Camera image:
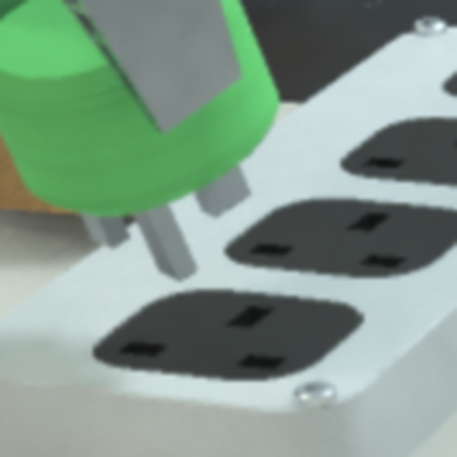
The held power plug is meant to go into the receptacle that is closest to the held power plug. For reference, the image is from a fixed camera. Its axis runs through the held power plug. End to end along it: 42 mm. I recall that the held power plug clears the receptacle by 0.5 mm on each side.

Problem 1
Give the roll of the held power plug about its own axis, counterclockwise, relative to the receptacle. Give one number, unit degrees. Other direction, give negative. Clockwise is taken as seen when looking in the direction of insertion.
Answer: -31
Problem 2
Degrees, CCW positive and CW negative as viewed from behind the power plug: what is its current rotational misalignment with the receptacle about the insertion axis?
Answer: -31°
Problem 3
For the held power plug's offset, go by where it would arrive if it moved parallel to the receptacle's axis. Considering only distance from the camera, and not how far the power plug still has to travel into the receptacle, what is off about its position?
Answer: It is too far from the camera
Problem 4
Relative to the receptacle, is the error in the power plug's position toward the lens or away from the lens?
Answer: Away from the lens
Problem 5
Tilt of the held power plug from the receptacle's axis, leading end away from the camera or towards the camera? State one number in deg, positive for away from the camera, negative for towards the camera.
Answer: 7
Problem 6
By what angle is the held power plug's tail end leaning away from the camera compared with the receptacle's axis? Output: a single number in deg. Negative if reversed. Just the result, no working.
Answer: -7
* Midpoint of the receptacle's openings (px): [229, 333]
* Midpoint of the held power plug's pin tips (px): [192, 228]
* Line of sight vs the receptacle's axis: 67°
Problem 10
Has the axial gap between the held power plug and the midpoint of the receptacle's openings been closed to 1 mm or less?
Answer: No
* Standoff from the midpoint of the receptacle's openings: 17.9 mm
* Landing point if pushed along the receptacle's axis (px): [204, 324]
